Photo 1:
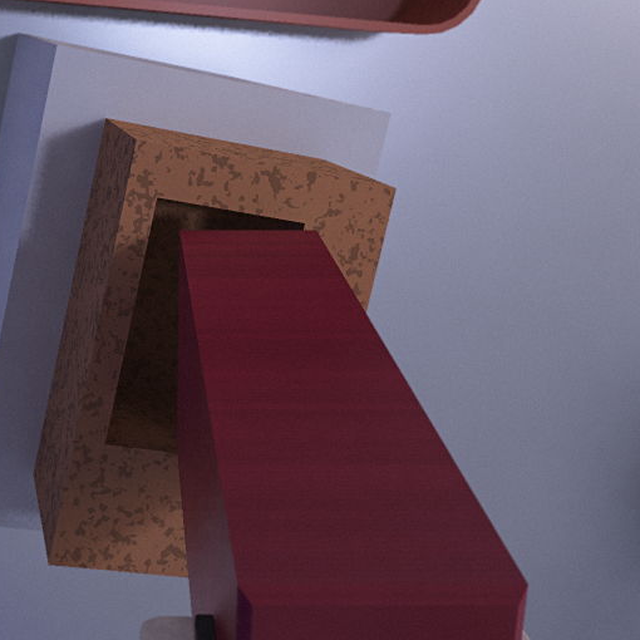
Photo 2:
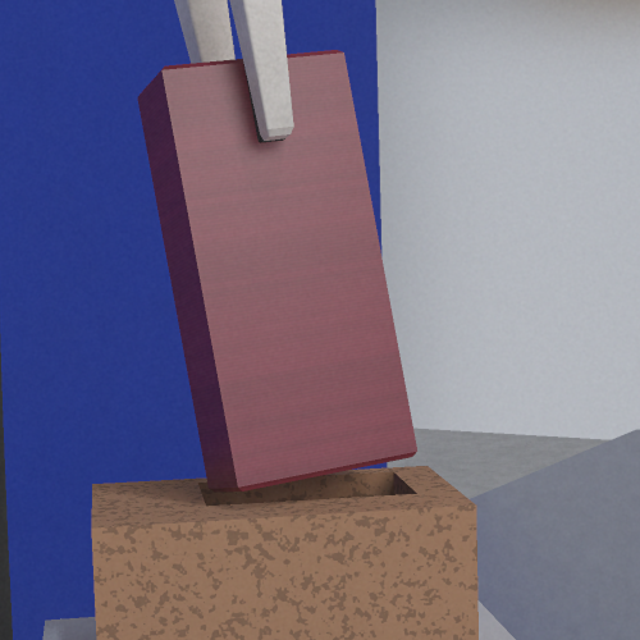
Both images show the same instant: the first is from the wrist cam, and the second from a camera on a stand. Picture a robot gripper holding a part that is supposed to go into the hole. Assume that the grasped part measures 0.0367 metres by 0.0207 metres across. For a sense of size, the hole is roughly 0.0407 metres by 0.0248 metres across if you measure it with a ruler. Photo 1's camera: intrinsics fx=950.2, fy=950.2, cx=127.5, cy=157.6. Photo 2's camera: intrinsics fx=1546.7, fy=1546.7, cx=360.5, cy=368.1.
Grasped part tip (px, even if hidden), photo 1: [243, 339]
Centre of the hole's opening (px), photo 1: [205, 333]
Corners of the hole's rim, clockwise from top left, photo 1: [157, 197], [305, 223], [250, 461], [104, 444]
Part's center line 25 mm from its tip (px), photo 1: [265, 421]
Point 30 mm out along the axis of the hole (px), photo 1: [264, 410]
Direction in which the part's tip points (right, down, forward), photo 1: [0.00, -0.25, 0.97]
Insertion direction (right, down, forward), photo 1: [-0.18, -0.15, 0.97]
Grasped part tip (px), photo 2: [313, 474]
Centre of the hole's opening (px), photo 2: [304, 488]
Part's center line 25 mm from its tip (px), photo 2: [289, 349]
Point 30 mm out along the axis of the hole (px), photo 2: [299, 337]
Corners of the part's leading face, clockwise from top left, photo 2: [215, 492], [376, 459], [412, 457], [242, 491]
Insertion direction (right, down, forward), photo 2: [0.03, 0.99, 0.11]
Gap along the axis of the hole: 3.5 mm
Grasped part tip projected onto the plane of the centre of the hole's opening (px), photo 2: [313, 492]
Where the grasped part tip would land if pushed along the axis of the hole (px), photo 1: [237, 331]
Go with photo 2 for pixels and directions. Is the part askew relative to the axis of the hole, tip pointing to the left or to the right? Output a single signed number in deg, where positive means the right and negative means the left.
+9
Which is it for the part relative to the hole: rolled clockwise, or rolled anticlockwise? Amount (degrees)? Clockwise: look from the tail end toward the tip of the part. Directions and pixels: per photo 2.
12 degrees anticlockwise
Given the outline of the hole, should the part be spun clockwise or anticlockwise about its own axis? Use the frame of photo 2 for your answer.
Clockwise
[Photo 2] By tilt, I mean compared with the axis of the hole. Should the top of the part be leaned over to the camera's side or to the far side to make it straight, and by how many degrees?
To the camera's side, 8 degrees.
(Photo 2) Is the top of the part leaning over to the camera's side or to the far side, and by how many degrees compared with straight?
To the far side, 8 degrees.
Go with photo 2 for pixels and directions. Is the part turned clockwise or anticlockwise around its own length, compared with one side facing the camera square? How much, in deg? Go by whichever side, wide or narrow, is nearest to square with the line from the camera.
19 degrees anticlockwise
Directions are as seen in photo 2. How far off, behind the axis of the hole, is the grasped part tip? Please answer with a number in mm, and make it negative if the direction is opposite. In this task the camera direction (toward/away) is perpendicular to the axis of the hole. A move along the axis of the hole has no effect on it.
-5.0
